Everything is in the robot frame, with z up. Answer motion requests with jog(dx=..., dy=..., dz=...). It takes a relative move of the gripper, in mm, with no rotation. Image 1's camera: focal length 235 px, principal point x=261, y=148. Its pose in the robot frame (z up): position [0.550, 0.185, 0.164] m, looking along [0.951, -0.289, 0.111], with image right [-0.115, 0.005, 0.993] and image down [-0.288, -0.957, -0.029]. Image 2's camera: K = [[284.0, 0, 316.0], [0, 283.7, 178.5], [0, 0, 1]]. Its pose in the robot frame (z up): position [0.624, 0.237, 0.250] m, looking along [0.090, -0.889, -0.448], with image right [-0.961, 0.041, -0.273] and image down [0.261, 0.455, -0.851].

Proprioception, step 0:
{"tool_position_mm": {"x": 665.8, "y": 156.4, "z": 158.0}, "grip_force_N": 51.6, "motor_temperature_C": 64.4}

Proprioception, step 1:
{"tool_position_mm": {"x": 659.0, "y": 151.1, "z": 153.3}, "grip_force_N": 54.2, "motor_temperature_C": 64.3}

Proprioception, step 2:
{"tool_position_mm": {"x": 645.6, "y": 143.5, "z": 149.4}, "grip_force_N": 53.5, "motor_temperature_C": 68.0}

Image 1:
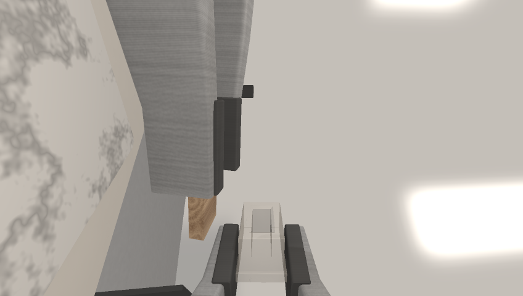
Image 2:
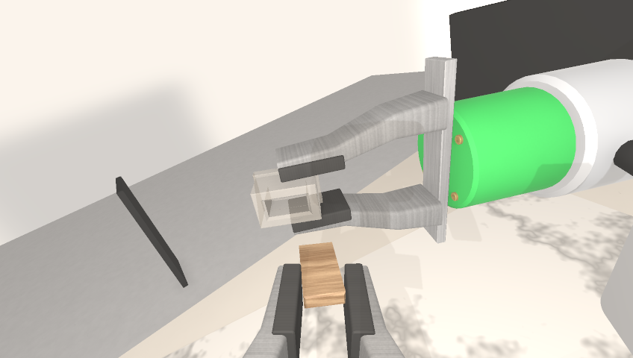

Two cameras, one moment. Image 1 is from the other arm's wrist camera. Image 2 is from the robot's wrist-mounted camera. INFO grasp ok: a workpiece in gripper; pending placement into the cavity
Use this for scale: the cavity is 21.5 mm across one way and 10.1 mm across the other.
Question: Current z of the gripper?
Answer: 149.4

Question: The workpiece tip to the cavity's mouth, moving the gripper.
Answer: jog(dx=6.9, dy=-1.4, dz=28.8)
